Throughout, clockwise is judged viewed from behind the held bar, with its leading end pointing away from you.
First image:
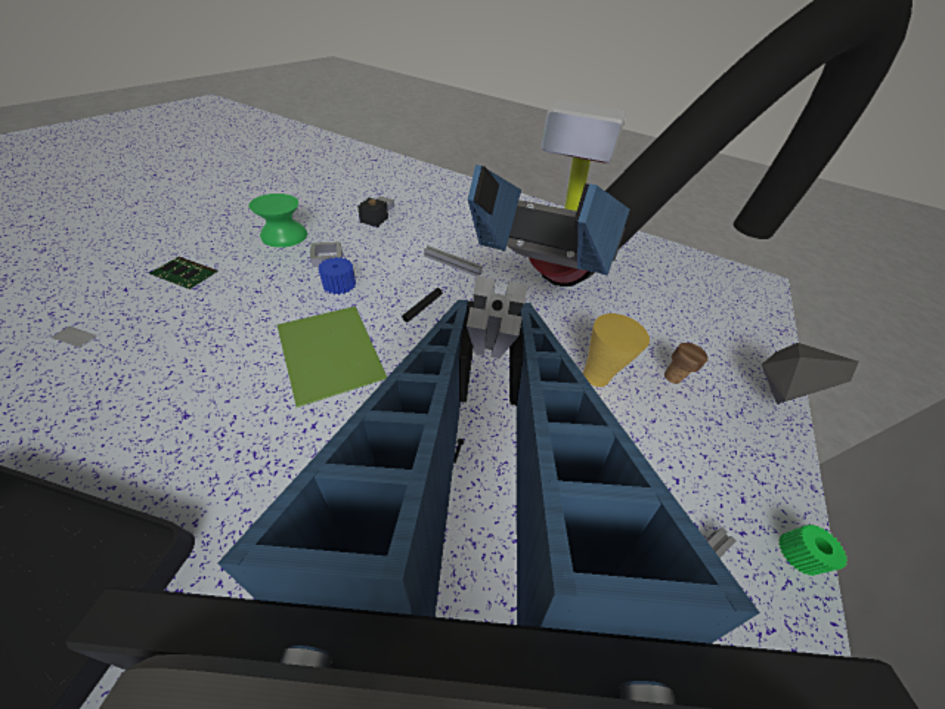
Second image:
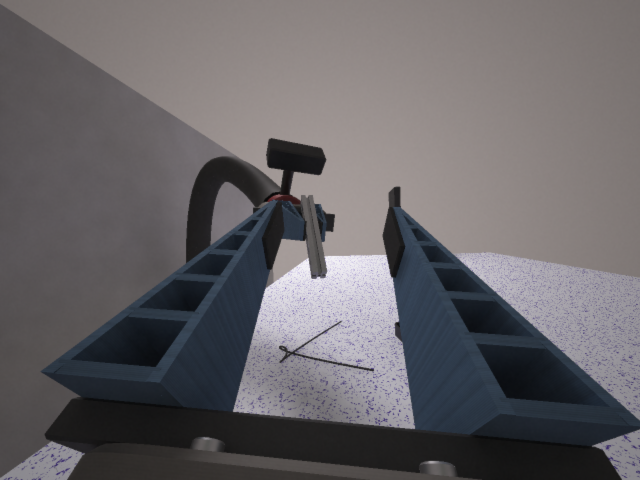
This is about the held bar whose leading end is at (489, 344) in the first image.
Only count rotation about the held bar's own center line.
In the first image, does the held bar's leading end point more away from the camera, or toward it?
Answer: Away

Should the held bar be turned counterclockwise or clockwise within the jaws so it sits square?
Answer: Counterclockwise

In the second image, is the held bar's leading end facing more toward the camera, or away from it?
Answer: Toward
